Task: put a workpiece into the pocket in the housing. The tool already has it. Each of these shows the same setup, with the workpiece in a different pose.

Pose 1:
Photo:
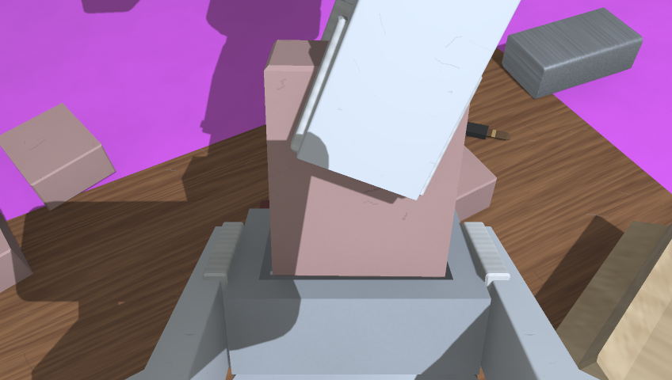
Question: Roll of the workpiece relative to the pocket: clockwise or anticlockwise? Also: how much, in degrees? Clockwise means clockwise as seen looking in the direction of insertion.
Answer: anticlockwise, 1°
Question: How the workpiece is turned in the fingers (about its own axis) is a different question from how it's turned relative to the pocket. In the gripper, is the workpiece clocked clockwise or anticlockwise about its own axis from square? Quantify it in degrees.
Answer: 0°
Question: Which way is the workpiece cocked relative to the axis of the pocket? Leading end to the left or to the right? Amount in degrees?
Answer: left, 1°
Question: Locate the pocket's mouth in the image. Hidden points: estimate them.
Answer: (354, 247)

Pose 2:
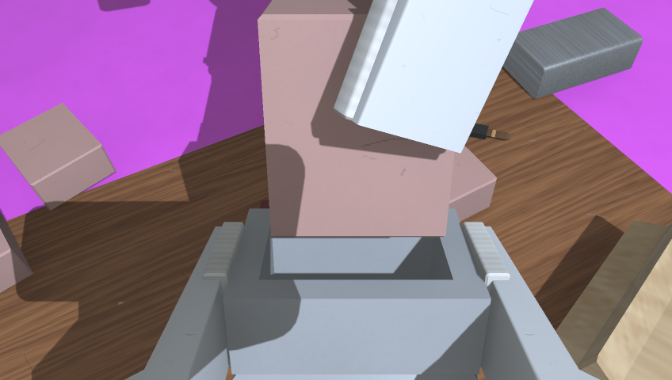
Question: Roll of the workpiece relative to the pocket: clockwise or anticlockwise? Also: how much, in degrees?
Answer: 0°
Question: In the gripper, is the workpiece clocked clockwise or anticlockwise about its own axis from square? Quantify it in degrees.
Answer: clockwise, 25°
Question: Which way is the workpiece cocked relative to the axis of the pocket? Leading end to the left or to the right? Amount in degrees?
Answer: 0°
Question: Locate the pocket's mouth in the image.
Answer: (354, 247)

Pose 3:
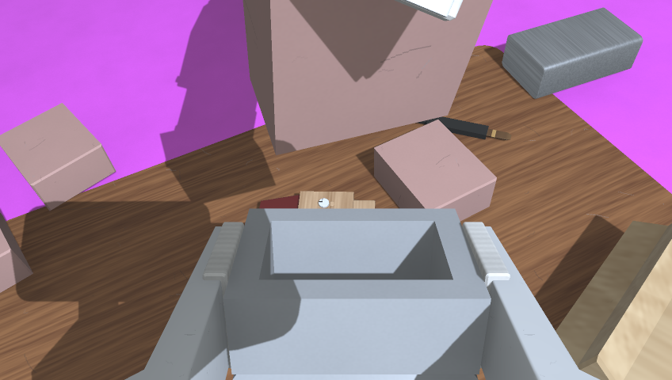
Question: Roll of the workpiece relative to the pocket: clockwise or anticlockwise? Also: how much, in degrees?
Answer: anticlockwise, 20°
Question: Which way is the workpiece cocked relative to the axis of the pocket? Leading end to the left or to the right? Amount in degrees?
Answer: left, 5°
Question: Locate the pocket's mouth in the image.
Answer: (354, 247)

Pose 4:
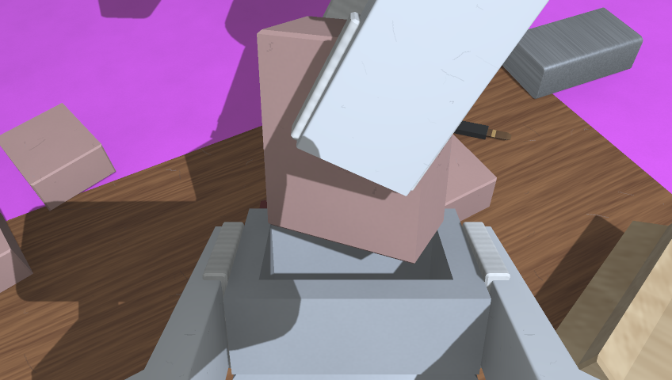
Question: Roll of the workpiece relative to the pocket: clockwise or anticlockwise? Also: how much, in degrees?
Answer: clockwise, 27°
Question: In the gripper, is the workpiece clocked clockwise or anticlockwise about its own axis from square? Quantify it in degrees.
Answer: clockwise, 27°
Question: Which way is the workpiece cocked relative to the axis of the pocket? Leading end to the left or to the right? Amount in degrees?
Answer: 0°
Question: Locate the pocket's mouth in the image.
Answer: (354, 247)

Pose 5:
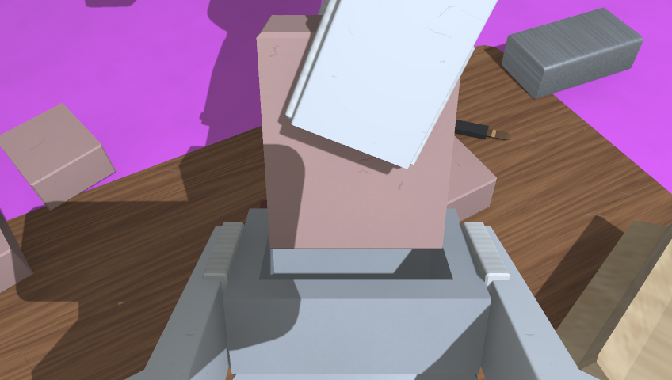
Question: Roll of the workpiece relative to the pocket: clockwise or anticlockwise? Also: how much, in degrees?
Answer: 0°
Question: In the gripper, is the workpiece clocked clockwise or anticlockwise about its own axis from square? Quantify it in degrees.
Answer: 0°
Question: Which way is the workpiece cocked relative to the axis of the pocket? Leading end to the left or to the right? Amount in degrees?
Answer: 0°
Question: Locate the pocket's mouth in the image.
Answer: (354, 247)

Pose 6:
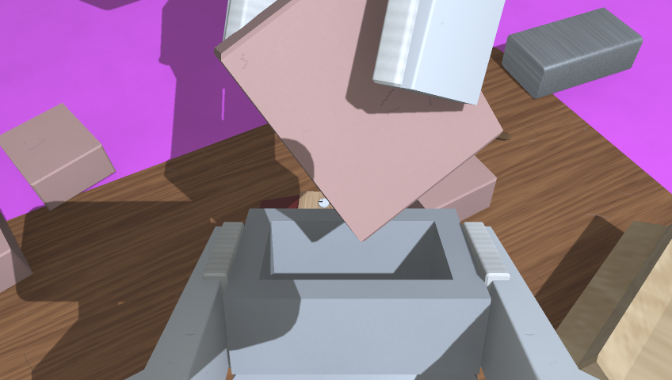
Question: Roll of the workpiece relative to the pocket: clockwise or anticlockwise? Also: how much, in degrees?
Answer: anticlockwise, 18°
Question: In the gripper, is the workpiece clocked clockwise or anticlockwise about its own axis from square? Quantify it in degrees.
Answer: clockwise, 26°
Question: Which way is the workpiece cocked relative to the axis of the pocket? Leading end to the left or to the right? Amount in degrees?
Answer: right, 33°
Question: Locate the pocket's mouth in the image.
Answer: (354, 247)
